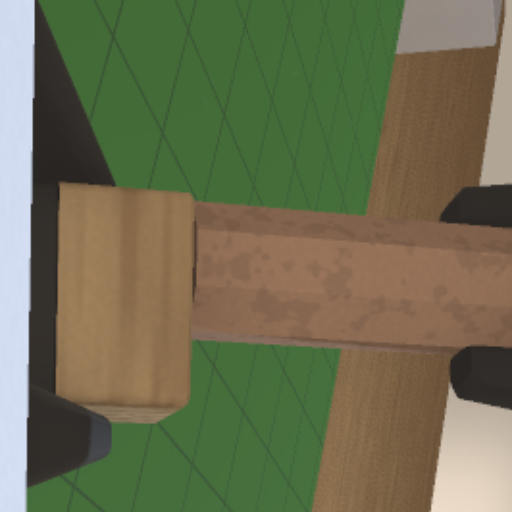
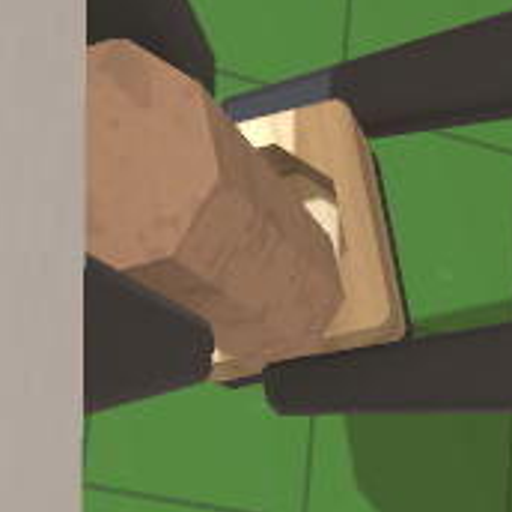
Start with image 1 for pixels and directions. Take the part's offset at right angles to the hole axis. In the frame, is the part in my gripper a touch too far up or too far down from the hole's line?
up
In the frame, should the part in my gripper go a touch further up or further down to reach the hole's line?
down
